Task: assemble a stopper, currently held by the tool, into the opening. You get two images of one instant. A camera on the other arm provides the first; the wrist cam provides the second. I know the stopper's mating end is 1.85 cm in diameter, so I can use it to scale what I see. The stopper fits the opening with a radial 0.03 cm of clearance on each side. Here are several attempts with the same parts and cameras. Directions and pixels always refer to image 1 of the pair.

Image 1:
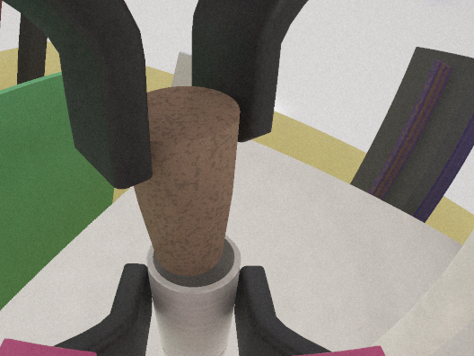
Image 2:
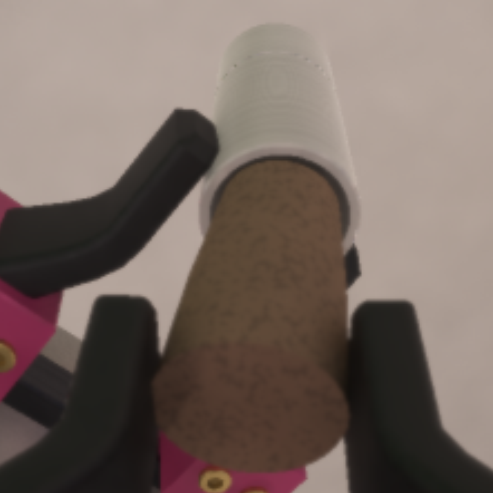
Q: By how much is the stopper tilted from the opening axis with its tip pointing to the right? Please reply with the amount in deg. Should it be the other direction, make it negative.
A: +2
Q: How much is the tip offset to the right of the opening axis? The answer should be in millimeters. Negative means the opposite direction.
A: -1
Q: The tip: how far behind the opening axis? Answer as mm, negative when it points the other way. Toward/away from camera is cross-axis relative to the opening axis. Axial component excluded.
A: +1
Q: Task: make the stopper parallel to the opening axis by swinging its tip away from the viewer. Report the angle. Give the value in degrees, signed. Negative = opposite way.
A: -7
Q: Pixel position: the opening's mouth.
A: (193, 255)
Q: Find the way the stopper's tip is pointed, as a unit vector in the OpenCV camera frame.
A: [0.05, 0.72, 0.70]

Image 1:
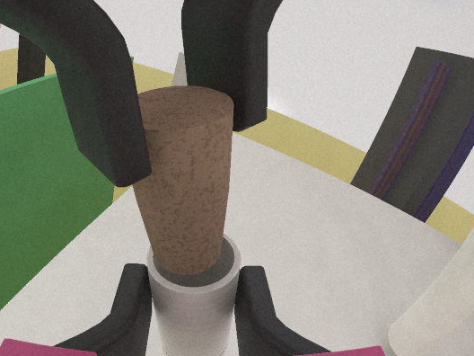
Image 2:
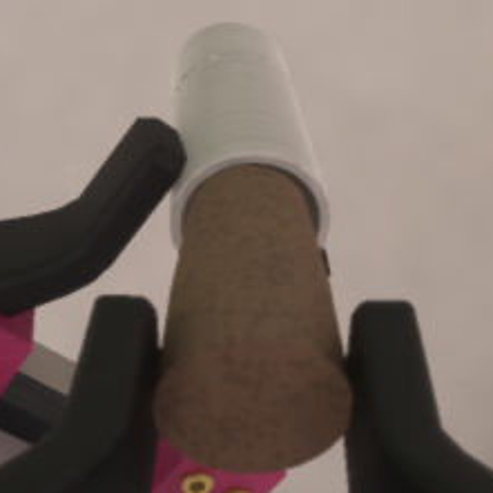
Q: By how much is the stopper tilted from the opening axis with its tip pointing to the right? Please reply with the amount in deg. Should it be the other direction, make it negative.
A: +2
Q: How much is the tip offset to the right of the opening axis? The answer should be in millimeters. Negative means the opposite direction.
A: -1
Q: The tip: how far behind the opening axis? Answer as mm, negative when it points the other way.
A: +1
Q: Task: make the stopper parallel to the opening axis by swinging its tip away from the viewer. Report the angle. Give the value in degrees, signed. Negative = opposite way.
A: -3
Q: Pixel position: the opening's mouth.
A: (193, 255)
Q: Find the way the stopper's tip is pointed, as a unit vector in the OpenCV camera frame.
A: [0.05, 0.77, 0.64]
